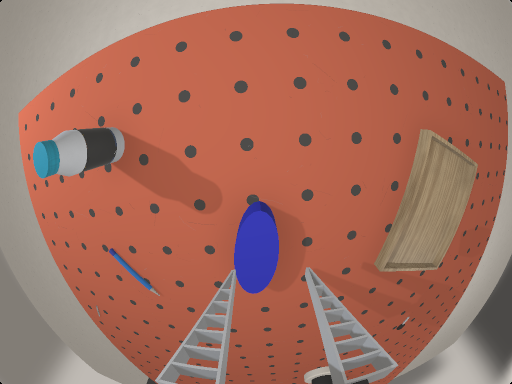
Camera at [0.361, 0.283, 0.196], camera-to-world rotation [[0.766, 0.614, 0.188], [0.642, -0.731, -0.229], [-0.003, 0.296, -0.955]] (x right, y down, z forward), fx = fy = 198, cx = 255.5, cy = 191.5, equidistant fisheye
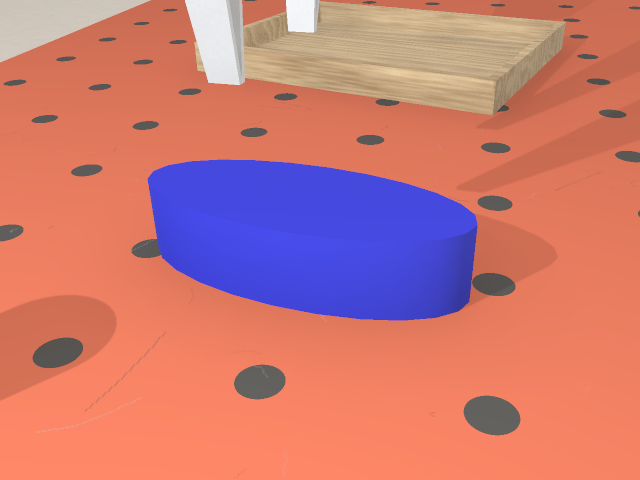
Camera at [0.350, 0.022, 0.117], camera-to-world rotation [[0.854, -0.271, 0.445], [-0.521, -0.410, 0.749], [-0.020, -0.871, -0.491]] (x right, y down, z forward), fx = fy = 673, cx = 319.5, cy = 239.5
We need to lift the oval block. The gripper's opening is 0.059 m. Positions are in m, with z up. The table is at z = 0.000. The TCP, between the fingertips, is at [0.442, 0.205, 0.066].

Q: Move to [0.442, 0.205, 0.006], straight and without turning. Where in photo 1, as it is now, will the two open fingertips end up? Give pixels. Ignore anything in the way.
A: [240, 238] and [294, 237]

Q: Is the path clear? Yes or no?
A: No
